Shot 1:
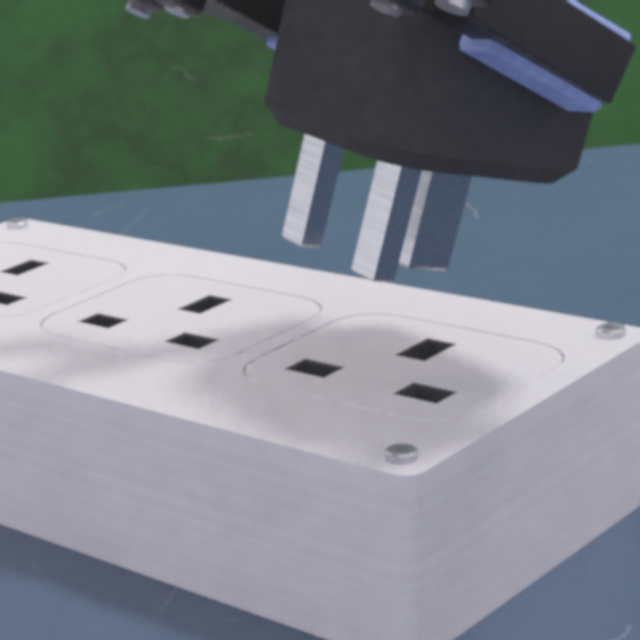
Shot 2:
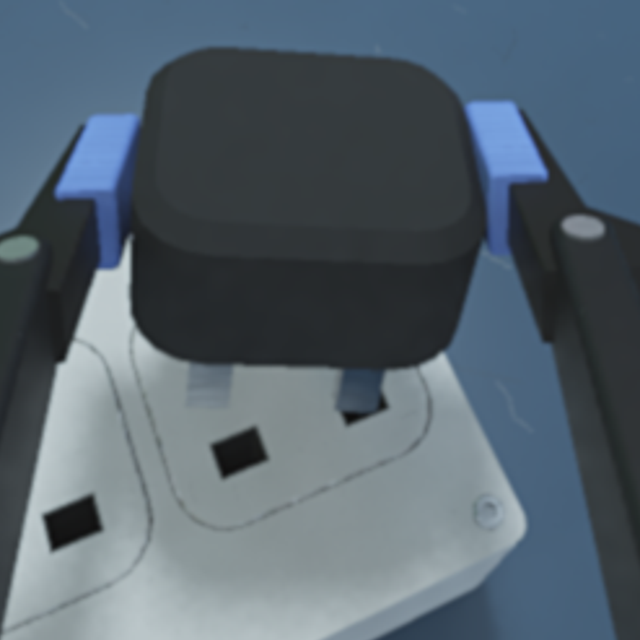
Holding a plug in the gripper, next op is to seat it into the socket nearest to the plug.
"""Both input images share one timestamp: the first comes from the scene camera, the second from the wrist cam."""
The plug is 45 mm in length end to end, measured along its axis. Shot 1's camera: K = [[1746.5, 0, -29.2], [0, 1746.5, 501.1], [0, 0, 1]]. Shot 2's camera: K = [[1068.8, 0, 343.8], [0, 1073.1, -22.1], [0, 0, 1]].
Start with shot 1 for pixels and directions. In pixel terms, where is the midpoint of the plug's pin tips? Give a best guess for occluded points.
(383, 264)
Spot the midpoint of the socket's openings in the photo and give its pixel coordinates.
(401, 362)
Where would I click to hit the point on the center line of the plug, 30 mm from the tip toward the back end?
(428, 82)
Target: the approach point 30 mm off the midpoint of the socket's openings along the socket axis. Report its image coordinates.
(400, 190)
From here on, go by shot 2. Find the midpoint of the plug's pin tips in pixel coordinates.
(280, 346)
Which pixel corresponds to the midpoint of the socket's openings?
(280, 372)
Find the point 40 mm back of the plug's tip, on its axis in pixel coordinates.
(309, 157)
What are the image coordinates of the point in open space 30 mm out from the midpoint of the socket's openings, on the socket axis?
(294, 297)
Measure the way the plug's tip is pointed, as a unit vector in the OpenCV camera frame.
[-0.13, 0.83, 0.54]
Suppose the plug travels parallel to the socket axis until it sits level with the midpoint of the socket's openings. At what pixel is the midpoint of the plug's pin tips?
(273, 387)
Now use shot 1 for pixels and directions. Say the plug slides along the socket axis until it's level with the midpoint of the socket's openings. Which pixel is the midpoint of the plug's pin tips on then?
(384, 364)
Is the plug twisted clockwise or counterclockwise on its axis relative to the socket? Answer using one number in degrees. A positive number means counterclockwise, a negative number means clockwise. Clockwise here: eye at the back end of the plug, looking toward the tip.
-23
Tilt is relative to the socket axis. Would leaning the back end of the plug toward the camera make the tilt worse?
No
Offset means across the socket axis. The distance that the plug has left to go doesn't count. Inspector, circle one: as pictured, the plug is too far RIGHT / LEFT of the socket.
Left
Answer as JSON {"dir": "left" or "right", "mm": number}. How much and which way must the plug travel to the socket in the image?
{"dir": "right", "mm": 2.8}
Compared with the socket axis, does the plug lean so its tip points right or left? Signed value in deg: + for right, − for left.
-14
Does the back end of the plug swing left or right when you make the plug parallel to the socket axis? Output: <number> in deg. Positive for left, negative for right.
14
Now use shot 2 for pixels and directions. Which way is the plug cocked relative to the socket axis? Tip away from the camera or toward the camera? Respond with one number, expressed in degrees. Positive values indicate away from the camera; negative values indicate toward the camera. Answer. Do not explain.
-16
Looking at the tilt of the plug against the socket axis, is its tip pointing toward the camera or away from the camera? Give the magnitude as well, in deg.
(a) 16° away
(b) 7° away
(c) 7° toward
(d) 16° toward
d
